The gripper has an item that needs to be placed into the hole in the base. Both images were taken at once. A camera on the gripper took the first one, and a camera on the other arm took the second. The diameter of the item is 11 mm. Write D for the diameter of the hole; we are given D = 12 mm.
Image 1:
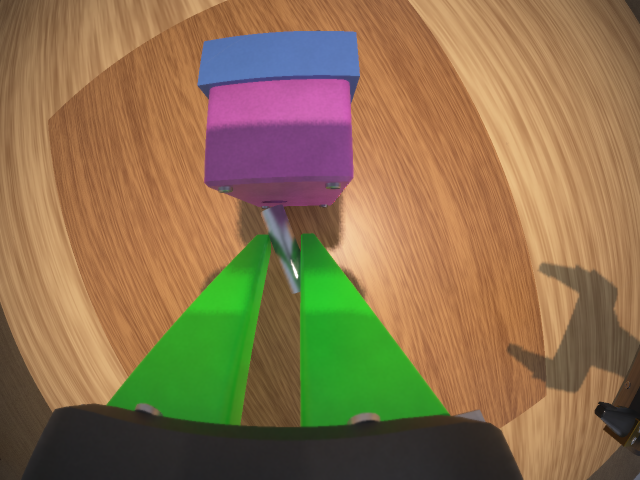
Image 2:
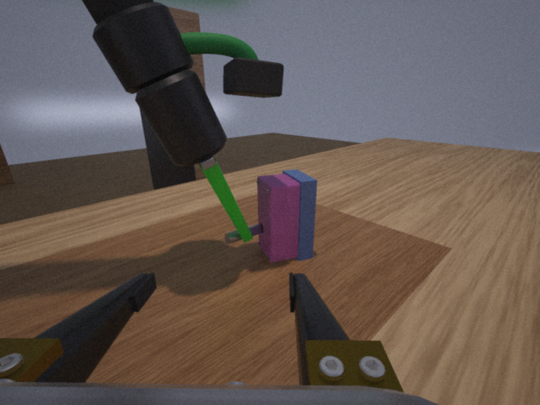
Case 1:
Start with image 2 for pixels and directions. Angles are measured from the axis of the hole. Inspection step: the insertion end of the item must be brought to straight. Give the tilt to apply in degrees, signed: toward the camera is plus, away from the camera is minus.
19°
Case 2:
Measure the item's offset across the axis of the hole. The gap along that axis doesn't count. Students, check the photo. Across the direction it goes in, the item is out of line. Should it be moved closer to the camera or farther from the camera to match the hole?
Closer
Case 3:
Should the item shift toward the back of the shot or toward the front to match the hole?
Toward the front
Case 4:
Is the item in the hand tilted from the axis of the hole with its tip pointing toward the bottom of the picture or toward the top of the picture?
up
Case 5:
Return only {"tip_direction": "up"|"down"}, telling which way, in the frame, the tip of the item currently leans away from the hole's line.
{"tip_direction": "up"}
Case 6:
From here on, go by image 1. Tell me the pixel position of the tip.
(271, 209)
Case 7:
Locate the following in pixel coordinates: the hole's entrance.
(274, 201)
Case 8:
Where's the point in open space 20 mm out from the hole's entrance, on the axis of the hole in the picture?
(275, 245)
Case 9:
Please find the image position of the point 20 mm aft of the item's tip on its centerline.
(287, 249)
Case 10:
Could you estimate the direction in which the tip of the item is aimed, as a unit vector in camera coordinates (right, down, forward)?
[-0.36, -0.93, -0.03]
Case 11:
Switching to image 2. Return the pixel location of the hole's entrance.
(261, 228)
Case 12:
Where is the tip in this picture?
(258, 229)
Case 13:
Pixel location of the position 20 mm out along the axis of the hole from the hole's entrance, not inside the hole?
(243, 231)
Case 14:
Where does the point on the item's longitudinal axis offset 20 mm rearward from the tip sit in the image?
(243, 233)
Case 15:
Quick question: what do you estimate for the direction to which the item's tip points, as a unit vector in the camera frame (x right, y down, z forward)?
[0.75, -0.20, 0.63]
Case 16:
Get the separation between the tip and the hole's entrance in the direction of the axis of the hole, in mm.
3.3
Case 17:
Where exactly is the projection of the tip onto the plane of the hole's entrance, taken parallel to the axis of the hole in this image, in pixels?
(261, 228)
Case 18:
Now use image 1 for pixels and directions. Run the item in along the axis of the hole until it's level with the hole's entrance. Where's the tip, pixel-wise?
(271, 202)
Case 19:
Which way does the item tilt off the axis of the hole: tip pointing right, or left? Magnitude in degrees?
19° left
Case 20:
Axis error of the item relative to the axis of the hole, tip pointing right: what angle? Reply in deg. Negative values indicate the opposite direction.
-19
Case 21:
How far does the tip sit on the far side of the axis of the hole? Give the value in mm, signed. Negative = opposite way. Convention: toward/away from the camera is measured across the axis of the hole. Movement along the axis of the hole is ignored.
1.2
